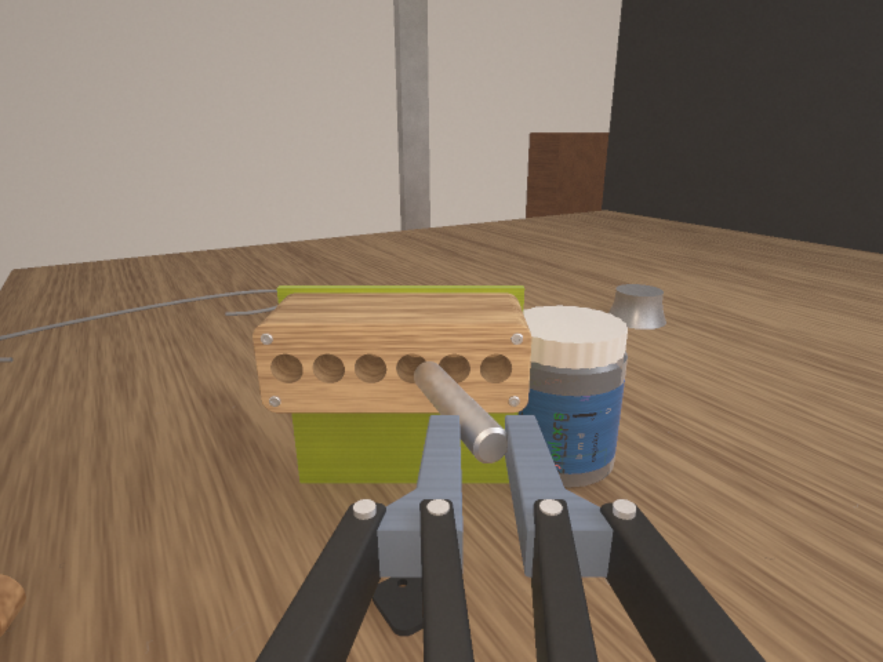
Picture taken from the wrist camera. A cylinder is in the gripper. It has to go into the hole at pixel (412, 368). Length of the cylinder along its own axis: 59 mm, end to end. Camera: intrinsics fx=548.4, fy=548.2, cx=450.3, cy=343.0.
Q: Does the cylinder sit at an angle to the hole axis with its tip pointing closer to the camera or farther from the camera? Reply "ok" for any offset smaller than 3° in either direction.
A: Farther
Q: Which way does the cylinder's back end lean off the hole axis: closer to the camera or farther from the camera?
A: Closer
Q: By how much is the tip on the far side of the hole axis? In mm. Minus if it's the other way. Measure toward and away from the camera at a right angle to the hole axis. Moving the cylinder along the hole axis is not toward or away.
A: 0
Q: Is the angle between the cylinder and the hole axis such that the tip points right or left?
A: Left
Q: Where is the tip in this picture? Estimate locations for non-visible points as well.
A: x=427, y=374
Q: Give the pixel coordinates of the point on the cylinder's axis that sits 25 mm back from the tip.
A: x=450, y=400
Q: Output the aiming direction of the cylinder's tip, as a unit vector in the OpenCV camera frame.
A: [-0.34, -0.28, 0.90]
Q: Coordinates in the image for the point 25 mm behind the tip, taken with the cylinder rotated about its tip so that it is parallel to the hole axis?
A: x=423, y=406
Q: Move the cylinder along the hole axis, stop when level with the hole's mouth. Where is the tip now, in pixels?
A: x=427, y=371
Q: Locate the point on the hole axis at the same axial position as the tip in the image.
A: x=411, y=371
